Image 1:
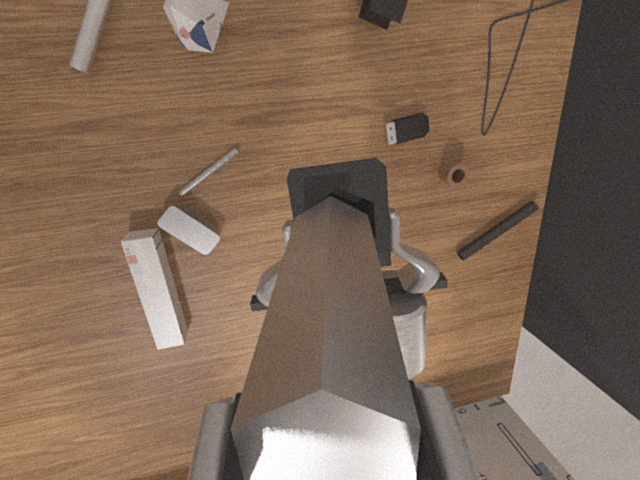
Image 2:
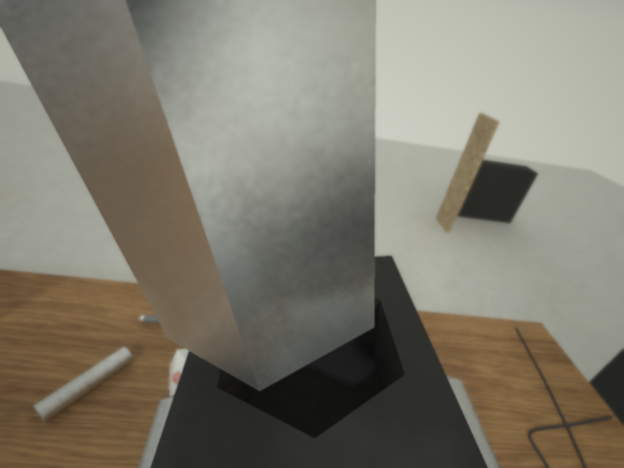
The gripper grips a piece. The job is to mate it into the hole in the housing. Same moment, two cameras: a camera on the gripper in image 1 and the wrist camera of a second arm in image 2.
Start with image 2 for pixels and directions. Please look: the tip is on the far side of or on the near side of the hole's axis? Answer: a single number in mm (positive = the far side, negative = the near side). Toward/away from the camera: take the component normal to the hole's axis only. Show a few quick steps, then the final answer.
Image 2: tip at (275, 290), hole at (309, 337)
Image 1: tip at (332, 235), hole at (341, 225)
Let g be the gap along the axis, d the offset away from image 2's camera, and s the offset to the right in image 2
s ≈ -5.1 mm
In image 2 it looks 7.8 mm out along the axis: 0.65 g + 0.76 d + 0.05 s = 7.8
In image 1 it looks 3.2 mm out along the axis: 0.35 g - 0.93 d + 0.06 s = 3.2
Solving: g = 11.7 mm, d = 0.6 mm
=> 0.6
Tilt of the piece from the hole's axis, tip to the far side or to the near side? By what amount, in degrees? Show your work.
If it were straight, the piece would be seen about 49° from end-on
It's seen about 48° from end-on
Its rear end leans 49 - 48 = 1° to the near side, so its tip points to the far side
=> Far side, 1°
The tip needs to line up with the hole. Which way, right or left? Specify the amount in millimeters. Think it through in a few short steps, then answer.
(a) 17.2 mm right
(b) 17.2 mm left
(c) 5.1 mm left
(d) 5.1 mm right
Tip at (275, 290), hole at (309, 337)
Gap along the axis ≈ 11.5 mm
Pushed straight in, it lands at (281, 338)
Its miss has a component of 28.0 px left
Scale that way ≈ 5.46 px/mm
Offset = 28.0 / 5.46 = 5.1 mm
=> d
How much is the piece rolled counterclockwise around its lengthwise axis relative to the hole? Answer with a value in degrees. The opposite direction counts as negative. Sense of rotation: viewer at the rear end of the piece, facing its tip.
-4
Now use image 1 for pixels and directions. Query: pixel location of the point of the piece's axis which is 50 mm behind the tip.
(330, 305)
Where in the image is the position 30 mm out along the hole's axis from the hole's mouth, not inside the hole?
(348, 252)
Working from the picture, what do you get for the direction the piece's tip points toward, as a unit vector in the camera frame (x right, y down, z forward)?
[0.04, -0.42, 0.91]
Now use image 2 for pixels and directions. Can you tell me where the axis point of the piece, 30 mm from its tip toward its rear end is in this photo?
(232, 98)
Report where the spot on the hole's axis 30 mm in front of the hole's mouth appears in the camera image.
(300, 186)
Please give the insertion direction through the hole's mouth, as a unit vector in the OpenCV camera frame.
[0.03, 0.85, 0.52]
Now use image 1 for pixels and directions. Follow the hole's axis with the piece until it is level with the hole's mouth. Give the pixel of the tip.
(330, 225)
